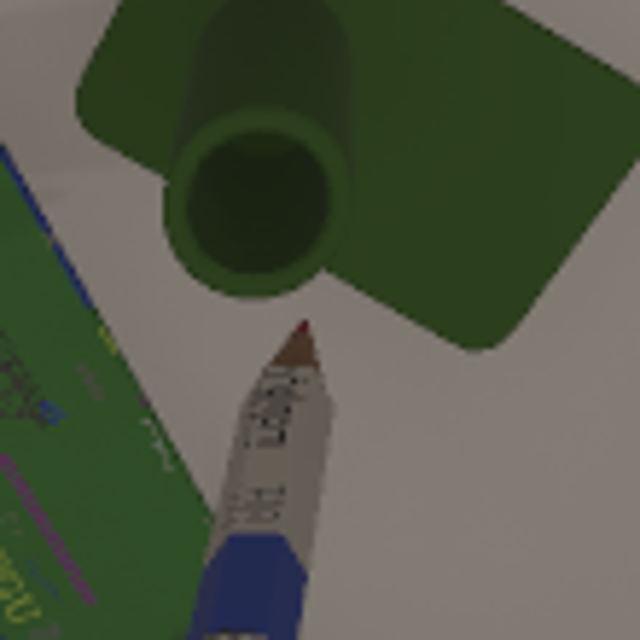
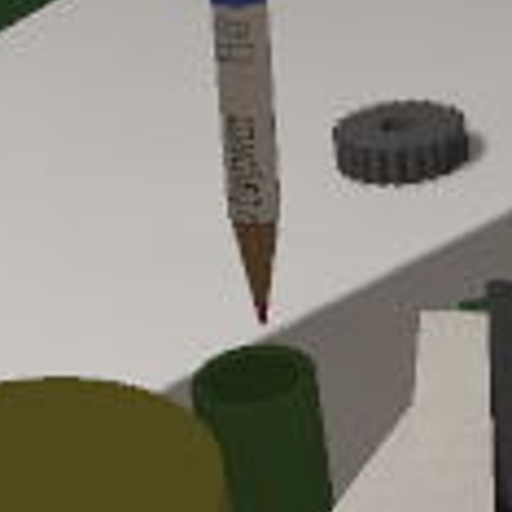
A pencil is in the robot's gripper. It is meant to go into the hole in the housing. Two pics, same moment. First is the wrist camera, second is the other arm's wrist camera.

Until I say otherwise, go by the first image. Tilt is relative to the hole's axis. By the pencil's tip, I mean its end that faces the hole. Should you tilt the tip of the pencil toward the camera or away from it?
away
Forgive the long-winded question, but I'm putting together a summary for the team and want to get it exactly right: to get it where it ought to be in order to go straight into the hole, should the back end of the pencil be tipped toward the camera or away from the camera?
Toward
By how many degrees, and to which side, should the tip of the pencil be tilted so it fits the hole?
3° to the left
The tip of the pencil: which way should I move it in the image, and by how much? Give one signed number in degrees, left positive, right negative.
3°
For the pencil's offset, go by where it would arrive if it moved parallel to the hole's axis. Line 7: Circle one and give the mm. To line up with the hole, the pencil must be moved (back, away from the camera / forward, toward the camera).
Forward, toward the camera, 10.1 mm
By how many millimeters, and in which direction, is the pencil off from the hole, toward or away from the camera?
10.1 mm away from the camera
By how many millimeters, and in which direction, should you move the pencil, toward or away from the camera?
10.1 mm toward the camera
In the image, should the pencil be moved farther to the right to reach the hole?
No
